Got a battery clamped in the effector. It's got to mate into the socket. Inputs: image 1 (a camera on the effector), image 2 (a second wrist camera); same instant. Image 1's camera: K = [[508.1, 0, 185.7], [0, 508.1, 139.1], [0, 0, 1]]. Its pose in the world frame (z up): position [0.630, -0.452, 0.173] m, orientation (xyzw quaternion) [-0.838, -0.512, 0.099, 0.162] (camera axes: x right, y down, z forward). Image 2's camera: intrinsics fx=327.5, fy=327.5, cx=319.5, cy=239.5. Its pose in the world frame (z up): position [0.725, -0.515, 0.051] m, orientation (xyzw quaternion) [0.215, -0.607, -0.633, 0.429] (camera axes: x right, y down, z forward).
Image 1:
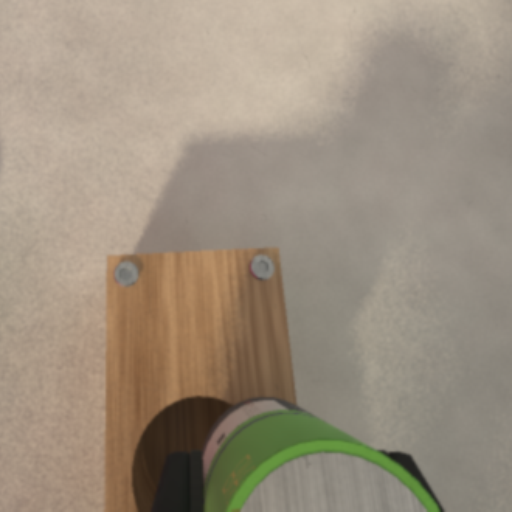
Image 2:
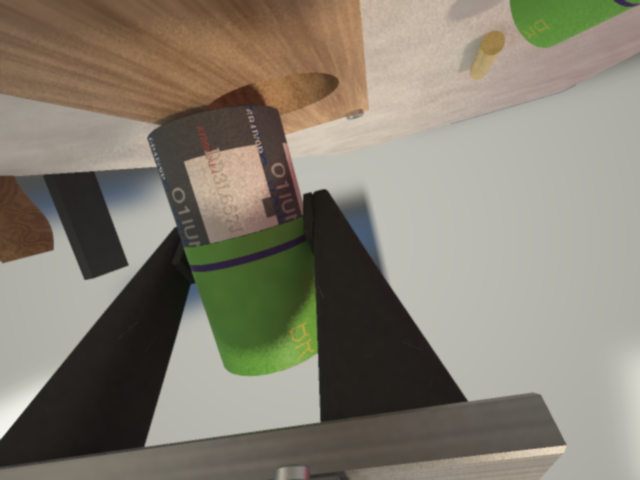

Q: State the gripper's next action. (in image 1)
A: Shift the battery 15.9 mm to the left. Then guide it straight in.
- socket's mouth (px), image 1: (201, 473)
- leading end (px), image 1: (268, 473)
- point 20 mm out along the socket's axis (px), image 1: (204, 496)
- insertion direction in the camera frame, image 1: [0.00, 0.37, 0.93]
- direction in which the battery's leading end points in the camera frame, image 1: [0.00, 0.37, 0.93]
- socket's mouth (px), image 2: (272, 101)
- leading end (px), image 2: (216, 126)
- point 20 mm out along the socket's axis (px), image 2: (294, 181)
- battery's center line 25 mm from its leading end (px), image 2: (244, 220)
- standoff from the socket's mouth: 1.6 mm
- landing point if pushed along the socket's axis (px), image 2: (214, 119)
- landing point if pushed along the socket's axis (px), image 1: (267, 472)
